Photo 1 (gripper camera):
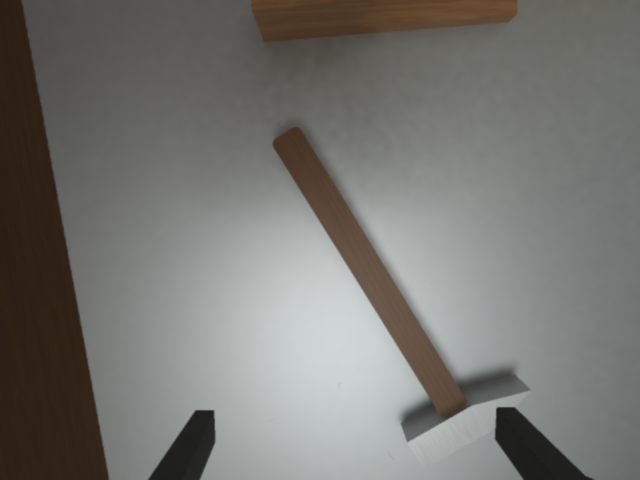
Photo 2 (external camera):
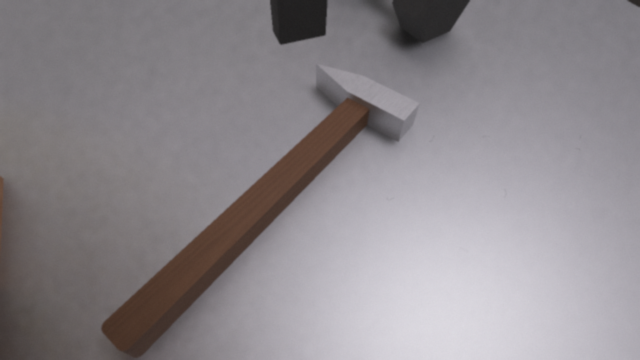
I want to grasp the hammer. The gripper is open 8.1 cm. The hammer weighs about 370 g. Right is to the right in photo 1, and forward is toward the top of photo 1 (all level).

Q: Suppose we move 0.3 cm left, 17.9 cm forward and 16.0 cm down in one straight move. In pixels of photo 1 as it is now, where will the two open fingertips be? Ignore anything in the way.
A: (265, 10) and (394, 9)

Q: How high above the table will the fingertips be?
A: 1.6 cm

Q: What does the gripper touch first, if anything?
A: The stepped wooden block

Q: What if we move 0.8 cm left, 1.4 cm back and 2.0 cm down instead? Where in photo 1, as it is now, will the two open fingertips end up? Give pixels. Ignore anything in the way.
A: (209, 428) and (445, 426)

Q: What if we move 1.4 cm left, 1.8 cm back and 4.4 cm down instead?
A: (209, 403) and (410, 402)

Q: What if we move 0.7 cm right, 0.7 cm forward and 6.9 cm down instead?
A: (268, 323) and (445, 321)
